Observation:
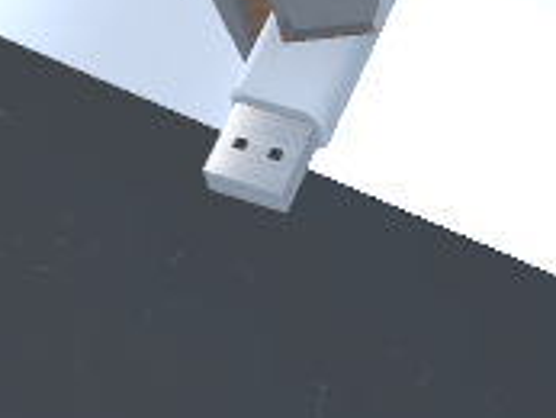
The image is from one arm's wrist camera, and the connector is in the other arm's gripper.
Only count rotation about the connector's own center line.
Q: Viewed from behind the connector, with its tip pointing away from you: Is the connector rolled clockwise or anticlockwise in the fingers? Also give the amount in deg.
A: Clockwise, 21 degrees
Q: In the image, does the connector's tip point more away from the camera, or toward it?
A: Toward
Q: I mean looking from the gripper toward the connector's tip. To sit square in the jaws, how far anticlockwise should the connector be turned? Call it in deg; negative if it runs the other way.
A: 21
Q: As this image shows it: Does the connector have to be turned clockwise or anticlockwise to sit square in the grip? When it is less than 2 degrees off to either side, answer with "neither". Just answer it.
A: Clockwise
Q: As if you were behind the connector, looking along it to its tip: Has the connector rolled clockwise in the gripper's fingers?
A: Yes
